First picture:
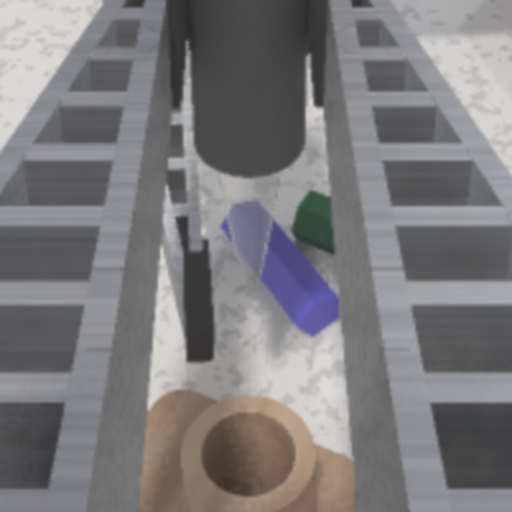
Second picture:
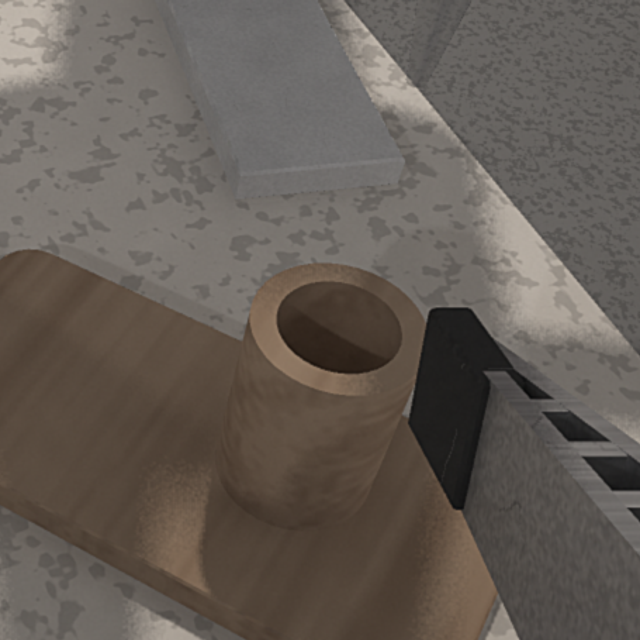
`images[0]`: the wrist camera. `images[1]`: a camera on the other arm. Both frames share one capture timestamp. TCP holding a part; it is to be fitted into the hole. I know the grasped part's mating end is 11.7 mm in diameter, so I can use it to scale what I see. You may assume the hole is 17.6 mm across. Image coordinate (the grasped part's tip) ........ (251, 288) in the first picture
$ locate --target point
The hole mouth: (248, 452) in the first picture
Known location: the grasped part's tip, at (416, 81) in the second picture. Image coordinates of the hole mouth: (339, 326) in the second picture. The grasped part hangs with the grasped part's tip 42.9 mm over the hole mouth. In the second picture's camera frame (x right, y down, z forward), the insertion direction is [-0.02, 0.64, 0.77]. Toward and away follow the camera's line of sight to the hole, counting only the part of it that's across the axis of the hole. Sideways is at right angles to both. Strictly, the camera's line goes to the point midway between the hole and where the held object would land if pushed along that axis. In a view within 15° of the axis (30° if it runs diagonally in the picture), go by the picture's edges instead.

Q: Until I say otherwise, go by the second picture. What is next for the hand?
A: It's lined up and straight, so slide it straight in.
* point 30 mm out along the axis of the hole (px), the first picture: (246, 346)
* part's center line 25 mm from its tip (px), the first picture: (249, 176)
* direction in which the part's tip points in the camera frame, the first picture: [0.01, 0.83, 0.55]
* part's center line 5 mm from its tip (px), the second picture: (428, 43)
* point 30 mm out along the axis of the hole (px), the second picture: (394, 161)
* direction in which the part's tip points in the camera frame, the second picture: [-0.02, 0.64, 0.77]
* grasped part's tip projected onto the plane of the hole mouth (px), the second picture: (333, 333)
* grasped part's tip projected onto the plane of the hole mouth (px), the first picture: (253, 445)
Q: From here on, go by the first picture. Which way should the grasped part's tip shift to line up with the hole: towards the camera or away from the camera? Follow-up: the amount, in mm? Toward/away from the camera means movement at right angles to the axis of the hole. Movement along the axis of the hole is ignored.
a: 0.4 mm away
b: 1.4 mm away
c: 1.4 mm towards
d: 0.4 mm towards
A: c
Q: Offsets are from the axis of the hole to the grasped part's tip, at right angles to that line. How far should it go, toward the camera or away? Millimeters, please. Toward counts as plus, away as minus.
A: +1.4 mm
